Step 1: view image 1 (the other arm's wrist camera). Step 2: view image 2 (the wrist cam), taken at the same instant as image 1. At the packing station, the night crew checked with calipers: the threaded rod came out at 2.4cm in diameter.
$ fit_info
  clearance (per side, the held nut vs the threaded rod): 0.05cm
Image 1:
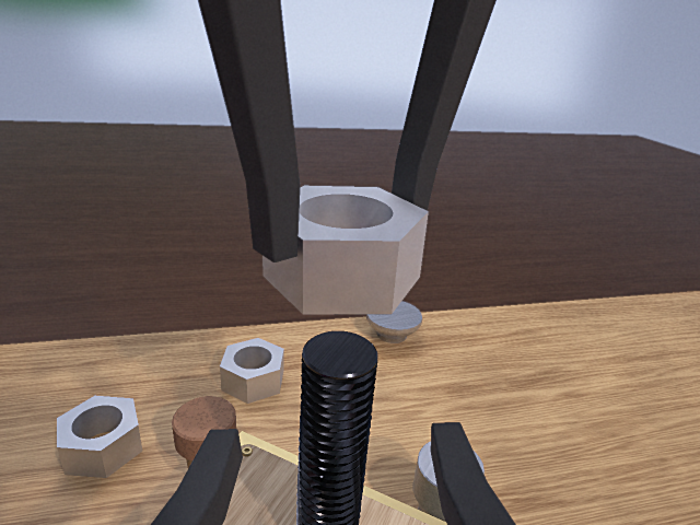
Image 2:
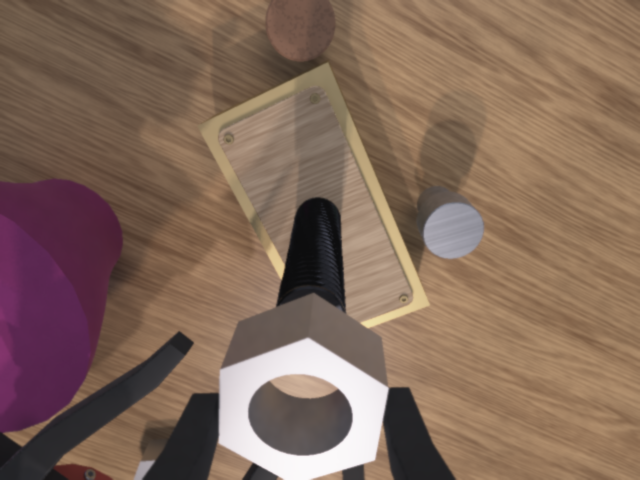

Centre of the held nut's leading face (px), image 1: [342, 277]
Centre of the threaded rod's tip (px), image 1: [340, 351]
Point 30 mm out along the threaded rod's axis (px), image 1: [347, 263]
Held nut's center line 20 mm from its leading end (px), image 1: [345, 211]
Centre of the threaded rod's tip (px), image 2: [310, 318]
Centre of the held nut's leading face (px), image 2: [306, 362]
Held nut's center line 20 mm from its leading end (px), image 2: [300, 415]
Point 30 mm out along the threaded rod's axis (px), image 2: [305, 379]
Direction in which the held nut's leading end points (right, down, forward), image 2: [0.05, -0.38, 0.92]
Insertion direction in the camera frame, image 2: [0.02, -0.39, 0.92]
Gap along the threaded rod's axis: 24.8 mm
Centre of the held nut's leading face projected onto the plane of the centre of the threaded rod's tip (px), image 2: [310, 314]
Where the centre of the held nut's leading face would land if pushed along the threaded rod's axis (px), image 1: [337, 348]

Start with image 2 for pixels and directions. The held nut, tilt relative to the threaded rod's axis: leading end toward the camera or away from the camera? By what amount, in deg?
0 deg

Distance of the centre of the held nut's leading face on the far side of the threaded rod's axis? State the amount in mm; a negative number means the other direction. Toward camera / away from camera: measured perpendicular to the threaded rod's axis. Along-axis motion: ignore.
-1.4
